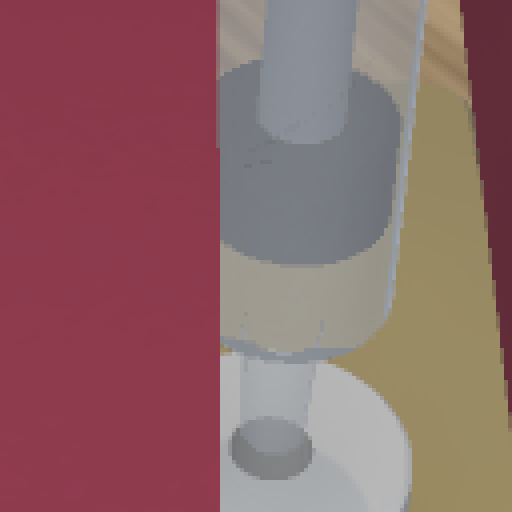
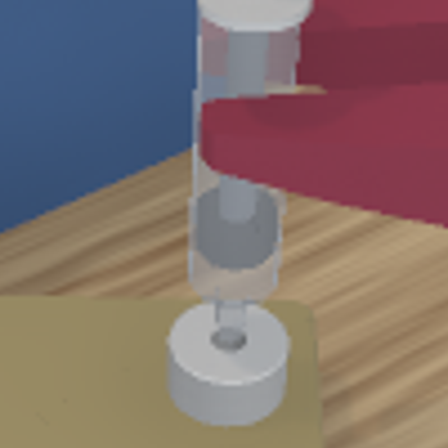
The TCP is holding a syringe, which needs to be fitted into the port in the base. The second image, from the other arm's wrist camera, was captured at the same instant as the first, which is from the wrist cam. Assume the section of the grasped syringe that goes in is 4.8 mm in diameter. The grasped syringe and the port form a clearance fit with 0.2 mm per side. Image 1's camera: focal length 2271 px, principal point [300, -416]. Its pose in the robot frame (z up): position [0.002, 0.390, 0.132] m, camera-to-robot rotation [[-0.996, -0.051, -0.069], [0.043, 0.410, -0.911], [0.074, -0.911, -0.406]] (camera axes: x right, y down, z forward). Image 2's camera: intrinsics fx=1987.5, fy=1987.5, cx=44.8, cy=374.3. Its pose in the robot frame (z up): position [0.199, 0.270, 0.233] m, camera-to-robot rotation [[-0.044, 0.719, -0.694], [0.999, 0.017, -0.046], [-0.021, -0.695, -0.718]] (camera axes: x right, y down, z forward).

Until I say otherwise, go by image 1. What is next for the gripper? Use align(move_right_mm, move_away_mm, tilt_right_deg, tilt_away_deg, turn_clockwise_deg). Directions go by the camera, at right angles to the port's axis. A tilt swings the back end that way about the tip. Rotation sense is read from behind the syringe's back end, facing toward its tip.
align(0.0, 0.0, 0, 0, 0)
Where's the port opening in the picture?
[271, 448]
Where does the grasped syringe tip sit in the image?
[272, 431]
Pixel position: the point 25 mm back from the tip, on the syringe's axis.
[303, 99]
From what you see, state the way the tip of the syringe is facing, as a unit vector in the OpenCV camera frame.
[-0.07, 0.91, 0.41]
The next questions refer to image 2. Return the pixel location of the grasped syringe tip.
[229, 332]
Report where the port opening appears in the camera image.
[228, 339]
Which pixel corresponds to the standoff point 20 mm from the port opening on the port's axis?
[235, 238]
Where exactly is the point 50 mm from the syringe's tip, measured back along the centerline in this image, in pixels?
[247, 57]
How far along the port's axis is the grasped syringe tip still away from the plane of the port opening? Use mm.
1 mm
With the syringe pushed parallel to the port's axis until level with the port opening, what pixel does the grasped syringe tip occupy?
[228, 339]
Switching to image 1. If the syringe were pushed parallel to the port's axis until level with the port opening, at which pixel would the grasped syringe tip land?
[271, 448]
